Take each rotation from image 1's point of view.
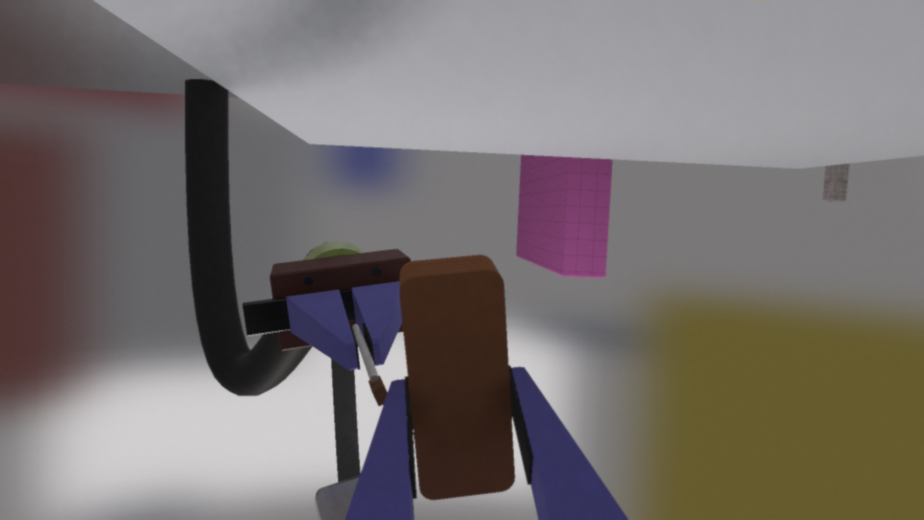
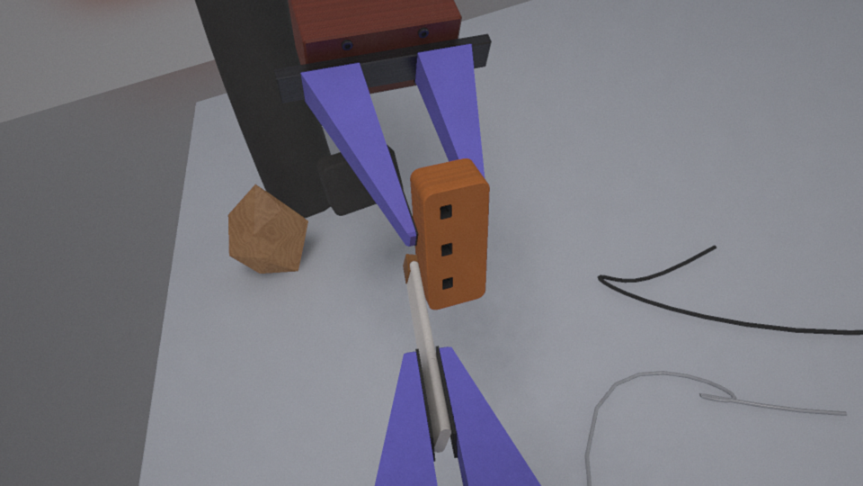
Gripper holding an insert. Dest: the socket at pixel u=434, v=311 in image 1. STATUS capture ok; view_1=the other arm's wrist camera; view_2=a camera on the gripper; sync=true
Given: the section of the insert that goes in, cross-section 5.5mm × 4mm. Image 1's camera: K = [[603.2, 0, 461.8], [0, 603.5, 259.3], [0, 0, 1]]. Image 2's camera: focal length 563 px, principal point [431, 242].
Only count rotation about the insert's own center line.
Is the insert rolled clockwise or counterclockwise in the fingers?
counterclockwise

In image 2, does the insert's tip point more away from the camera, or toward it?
away

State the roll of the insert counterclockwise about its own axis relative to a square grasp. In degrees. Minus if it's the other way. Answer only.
17
